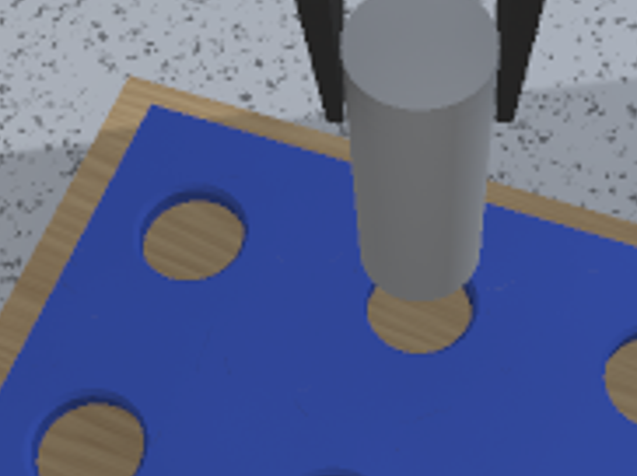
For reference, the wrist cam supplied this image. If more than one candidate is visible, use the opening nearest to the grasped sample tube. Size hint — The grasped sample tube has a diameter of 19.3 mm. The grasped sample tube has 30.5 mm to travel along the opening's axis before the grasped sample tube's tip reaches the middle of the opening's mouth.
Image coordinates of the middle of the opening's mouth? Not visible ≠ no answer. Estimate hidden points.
(419, 302)
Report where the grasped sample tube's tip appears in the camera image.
(420, 251)
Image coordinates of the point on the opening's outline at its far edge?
(419, 255)
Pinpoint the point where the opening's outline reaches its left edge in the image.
(365, 302)
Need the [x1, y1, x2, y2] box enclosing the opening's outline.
[365, 255, 472, 350]
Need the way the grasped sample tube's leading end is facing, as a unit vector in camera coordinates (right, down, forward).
[0.00, 0.36, 0.93]
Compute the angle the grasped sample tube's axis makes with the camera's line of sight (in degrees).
31 deg
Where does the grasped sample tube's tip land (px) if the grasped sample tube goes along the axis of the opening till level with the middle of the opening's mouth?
(420, 336)
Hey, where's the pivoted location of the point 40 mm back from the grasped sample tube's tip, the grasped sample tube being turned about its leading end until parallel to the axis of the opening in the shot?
(420, 87)
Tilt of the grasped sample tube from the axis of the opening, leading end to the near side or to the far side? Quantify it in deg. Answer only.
0 deg
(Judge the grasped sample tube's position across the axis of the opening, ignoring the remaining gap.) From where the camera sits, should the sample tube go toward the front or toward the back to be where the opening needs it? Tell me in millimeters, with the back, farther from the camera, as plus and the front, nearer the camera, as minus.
+7.3 mm
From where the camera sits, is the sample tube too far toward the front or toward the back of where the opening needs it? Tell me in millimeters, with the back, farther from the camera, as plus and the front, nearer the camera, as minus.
-7.3 mm
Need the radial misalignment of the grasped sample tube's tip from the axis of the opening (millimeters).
7.3 mm
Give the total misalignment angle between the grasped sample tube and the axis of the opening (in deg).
0 deg
